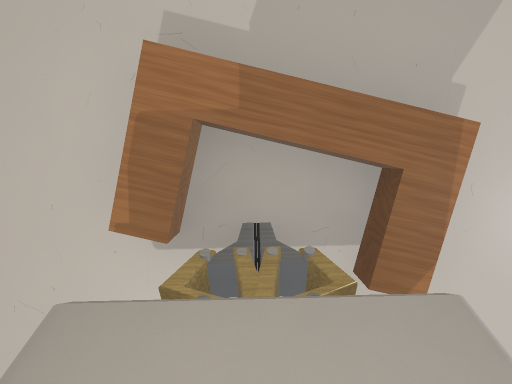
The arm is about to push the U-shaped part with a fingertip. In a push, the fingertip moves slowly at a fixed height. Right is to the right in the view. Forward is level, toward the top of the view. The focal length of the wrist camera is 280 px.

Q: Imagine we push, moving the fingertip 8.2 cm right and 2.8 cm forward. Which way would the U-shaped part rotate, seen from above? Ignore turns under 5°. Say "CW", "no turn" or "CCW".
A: CCW

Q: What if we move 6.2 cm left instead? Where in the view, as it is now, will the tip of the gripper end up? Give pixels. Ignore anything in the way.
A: [134, 238]

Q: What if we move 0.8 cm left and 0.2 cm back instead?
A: [240, 242]

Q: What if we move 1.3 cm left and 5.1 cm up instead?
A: [219, 282]
